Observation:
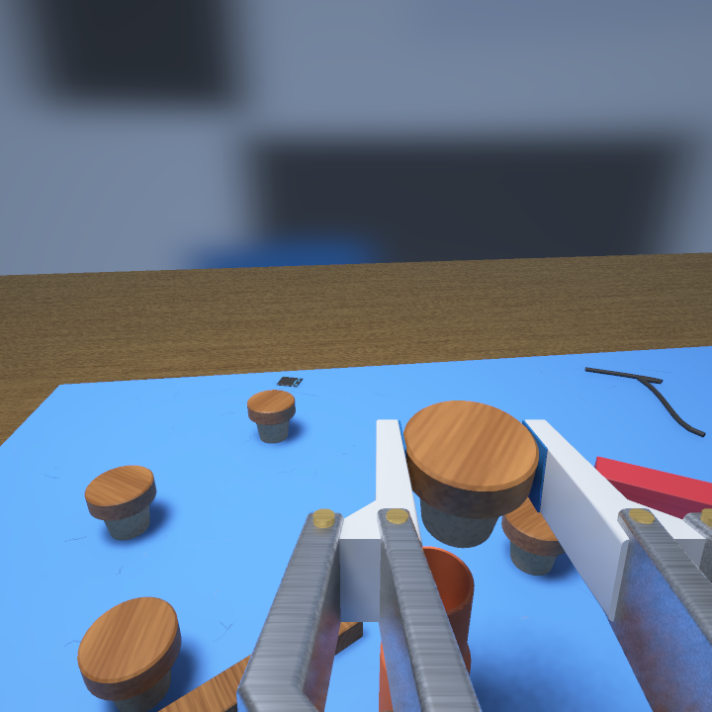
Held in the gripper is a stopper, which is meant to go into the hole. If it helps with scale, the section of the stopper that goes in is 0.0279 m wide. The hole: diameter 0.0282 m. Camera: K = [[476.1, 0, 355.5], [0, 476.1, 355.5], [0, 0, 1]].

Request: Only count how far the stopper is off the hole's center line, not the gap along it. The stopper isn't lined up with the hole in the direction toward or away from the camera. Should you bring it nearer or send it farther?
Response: Farther

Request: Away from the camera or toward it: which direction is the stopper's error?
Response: Toward the camera.

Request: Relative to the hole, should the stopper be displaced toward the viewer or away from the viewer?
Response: Away from the viewer

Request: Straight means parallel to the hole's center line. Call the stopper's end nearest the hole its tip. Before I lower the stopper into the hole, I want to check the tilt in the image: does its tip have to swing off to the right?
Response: Yes

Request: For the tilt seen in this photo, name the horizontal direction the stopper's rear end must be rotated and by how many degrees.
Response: Left, 2°

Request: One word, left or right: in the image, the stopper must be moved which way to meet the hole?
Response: left

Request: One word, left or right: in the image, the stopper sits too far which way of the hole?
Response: right

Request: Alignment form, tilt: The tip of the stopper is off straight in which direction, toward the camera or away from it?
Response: The tip is off straight by 8° away from the camera.

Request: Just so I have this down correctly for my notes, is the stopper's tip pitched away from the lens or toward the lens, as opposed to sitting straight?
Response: Away
